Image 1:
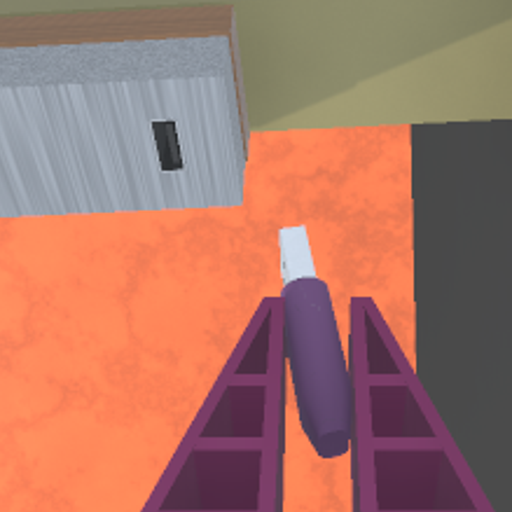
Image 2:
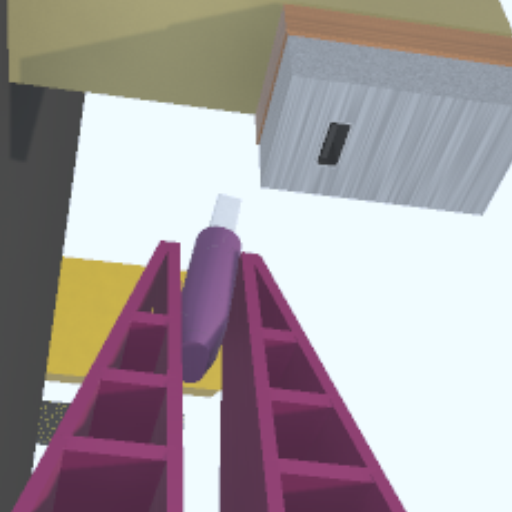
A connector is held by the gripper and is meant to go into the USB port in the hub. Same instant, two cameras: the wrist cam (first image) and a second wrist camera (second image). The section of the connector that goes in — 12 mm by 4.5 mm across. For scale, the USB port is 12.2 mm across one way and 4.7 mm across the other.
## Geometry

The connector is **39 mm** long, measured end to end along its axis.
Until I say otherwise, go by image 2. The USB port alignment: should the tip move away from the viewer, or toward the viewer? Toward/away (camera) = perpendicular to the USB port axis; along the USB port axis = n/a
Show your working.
Image 2: tip at (222, 220), USB port at (333, 144)
Image 1: tip at (292, 247), USB port at (167, 146)
Let g be the gap along the axis, d the offset away from image 2's camera, and s the offset to the right in image 2
s ≈ -23.8 mm
In image 2 it looks 11.2 mm out along the axis: 0.65 g + 0.76 d + 0.07 s = 11.2
In image 1 it looks 13.4 mm out along the axis: 0.6 g - 0.67 d + 0.44 s = 13.4
Solving: g = 30.0 mm, d = -8.7 mm
So: away
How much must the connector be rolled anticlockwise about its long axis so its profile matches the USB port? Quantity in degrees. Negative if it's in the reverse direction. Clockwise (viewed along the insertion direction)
3
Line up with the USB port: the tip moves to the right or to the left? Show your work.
Tip at (222, 220), USB port at (333, 144)
Gap along the axis ≈ 30.0 mm
Pushed straight in, it lands at (222, 122)
Its miss has a component of 108.7 px to the left
Scale that way ≈ 4.57 px/mm
Offset = 108.7 / 4.57 = 23.8 mm
So: right
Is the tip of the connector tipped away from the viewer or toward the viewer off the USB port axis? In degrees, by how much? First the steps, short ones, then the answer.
Tip at (222, 220)
30 mm back along its center line: (199, 323)
If it were straight, that would be at (223, 347)
The difference has a component of 21.8 px toward the viewer
At about 3.72 px/mm, that's 21.8 / 3.72 = 5.9 mm
Its tail end leans asin(5.9 / 30) = 11° that way, so its tip points away from the viewer
So: 11° away
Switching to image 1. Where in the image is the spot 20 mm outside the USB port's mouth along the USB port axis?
(156, 210)
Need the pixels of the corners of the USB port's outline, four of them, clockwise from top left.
(150, 121), (174, 120), (184, 169), (161, 170)
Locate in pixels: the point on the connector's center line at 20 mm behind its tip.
(311, 340)
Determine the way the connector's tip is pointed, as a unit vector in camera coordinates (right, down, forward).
[-0.18, -0.78, 0.59]
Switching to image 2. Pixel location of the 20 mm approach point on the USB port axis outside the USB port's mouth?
(342, 207)
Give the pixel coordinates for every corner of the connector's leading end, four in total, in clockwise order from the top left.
(218, 192), (241, 198), (226, 247), (204, 241)
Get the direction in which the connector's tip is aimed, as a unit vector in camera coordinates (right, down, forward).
[0.15, -0.56, 0.81]
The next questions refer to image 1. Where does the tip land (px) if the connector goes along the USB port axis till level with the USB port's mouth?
(293, 147)
